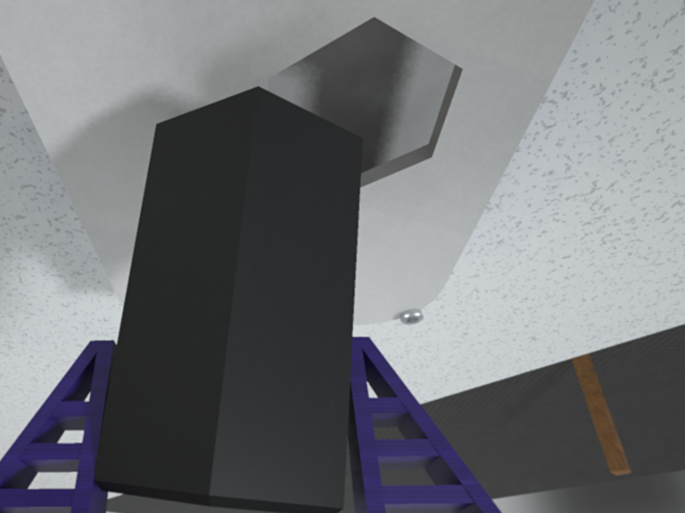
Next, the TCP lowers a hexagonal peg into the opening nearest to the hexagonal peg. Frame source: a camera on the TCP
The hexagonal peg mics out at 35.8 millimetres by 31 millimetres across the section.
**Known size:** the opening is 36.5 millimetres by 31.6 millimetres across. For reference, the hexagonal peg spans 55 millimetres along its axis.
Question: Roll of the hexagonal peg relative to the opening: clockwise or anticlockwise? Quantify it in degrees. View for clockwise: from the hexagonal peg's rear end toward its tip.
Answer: 2° clockwise
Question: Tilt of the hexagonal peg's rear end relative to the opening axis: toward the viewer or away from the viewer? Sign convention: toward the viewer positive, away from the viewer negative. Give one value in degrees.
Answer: -11
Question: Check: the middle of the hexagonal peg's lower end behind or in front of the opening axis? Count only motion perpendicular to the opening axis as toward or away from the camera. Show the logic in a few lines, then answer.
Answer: Tip at (259, 160), opening at (356, 121)
Gap along the axis ≈ 11.1 mm
Pushed straight in, it lands at (257, 115)
Its miss has a component of 21.9 px toward the viewer
Scale that way ≈ 4.73 px/mm
Offset = 21.9 / 4.73 = 4.6 mm
=> in front
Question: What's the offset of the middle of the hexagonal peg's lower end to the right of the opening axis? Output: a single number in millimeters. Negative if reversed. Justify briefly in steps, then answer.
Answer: Tip at (259, 160), opening at (356, 121)
Gap along the axis ≈ 11.1 mm
Pushed straight in, it lands at (257, 115)
Its miss has a component of 97.7 px to the left
Scale that way ≈ 5.72 px/mm
Offset = 97.7 / 5.72 = 17.1 mm
=> -17.1
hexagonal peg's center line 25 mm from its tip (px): (243, 301)
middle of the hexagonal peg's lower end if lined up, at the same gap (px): (363, 166)
